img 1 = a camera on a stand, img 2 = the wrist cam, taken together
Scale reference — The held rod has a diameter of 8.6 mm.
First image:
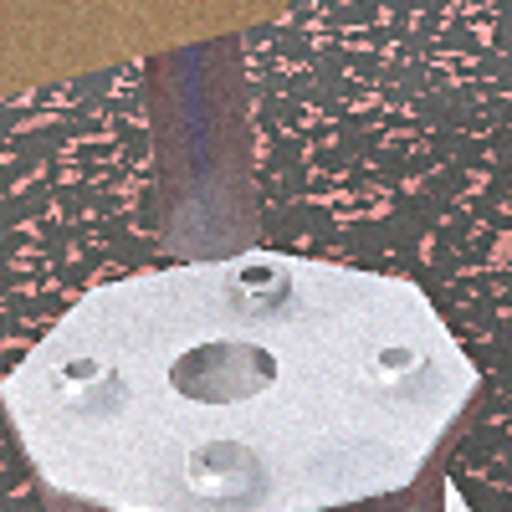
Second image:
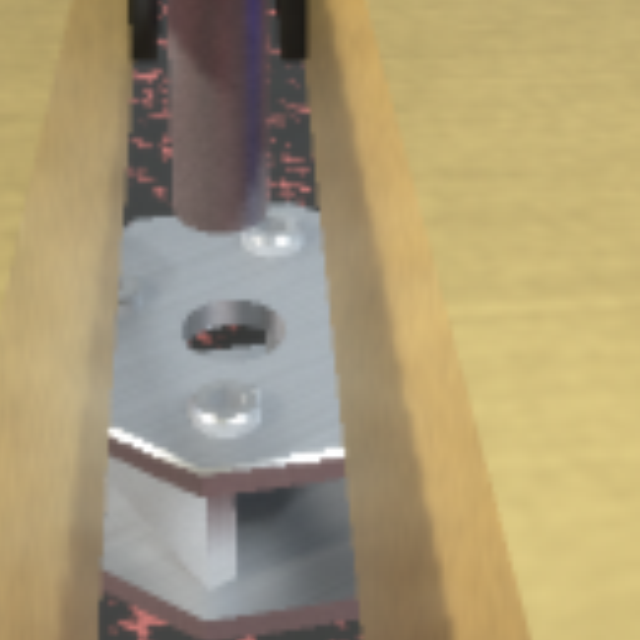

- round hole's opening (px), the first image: [223, 371]
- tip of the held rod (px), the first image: [209, 236]
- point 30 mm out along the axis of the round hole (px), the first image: [197, 83]
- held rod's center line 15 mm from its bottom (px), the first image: [196, 88]
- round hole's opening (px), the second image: [233, 329]
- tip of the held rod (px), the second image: [221, 207]
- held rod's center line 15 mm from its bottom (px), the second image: [218, 59]
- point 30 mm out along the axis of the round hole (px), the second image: [230, 47]
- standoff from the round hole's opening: 1.4 cm
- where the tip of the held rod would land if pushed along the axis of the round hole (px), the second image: [223, 330]
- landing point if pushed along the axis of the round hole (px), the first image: [221, 366]
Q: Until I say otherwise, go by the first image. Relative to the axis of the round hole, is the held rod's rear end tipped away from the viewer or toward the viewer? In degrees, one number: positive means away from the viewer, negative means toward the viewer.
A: 0
